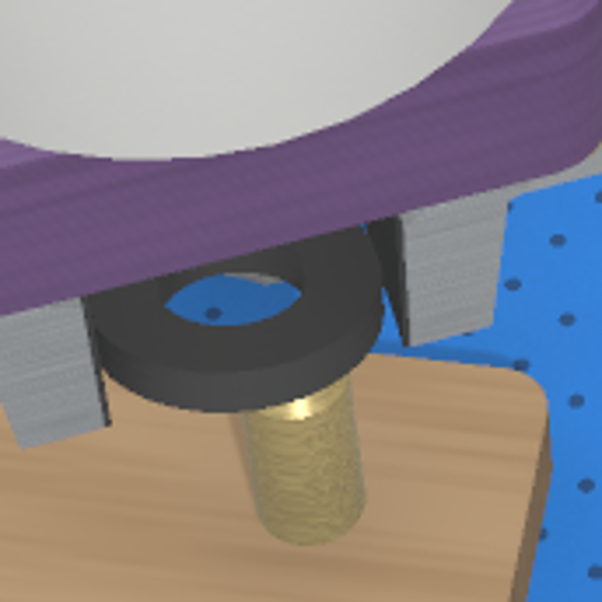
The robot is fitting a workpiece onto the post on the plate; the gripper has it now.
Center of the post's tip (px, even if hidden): (291, 364)
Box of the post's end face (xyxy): [247, 329, 334, 400]

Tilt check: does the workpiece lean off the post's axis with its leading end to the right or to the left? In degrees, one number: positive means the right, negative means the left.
-3
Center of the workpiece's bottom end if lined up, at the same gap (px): (283, 309)

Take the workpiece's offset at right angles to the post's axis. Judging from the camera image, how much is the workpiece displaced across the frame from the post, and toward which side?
4.9 mm toward the left

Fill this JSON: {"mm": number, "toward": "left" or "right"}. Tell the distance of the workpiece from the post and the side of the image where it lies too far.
{"mm": 4.9, "toward": "left"}
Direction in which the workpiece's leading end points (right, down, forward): [0.02, 0.83, 0.56]
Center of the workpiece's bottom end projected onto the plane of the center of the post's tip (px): (243, 374)

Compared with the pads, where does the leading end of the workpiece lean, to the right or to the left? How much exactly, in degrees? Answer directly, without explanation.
Left, 5°
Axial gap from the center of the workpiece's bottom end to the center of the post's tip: 9.4 mm
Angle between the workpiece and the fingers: 22°

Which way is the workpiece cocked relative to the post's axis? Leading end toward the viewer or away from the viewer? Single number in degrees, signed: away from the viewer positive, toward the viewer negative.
-14

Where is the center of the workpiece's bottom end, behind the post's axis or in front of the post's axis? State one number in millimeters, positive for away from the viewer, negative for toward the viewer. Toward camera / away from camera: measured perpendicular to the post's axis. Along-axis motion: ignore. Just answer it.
-0.2
